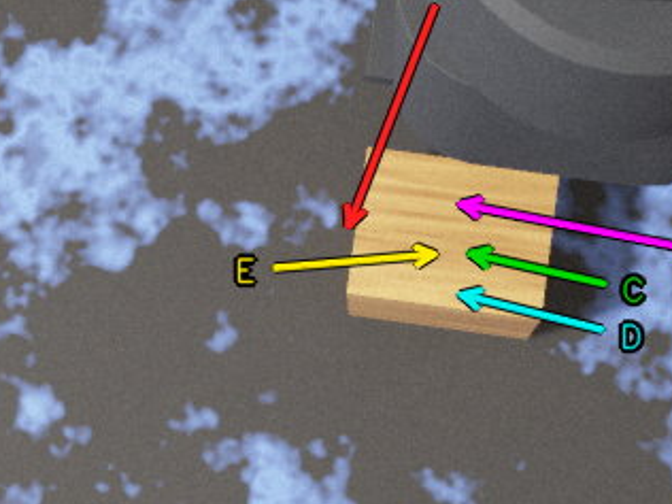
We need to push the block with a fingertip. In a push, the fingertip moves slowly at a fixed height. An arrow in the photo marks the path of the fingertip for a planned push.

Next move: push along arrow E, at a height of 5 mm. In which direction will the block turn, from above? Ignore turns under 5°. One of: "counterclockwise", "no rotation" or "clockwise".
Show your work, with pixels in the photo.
The push goes from [275, 267] to [434, 254].
In the photo, it goes mostly right.
The center of mass is at [450, 246]. Projected to the push's height, it's at [447, 255].
The push's line passes through the center of mass.
Pushing right, through the center of mass, slides it with almost no turn.
Answer: no rotation
